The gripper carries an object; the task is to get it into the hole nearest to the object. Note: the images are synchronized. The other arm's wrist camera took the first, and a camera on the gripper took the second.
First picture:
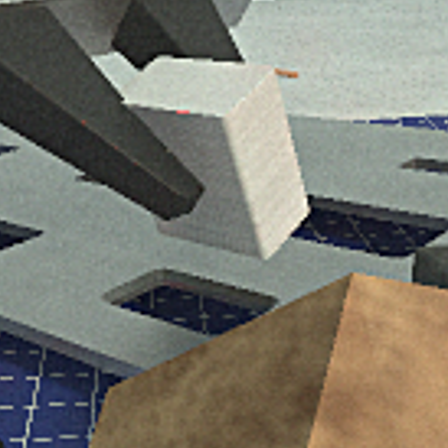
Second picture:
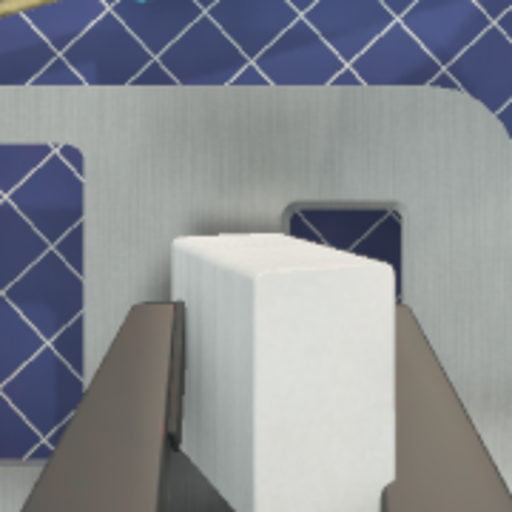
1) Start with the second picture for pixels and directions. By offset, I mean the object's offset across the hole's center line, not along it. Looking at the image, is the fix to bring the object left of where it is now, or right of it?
The fix is to bring it right.
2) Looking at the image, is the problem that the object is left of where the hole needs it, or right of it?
It's left of it.
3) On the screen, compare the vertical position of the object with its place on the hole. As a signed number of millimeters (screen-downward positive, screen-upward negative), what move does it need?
-2.0 mm
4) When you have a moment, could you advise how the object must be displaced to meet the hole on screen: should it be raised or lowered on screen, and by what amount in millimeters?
Raised, 2.0 mm
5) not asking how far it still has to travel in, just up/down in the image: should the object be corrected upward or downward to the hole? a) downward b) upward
b
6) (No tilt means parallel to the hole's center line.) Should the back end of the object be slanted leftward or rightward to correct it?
It should be slanted leftward.
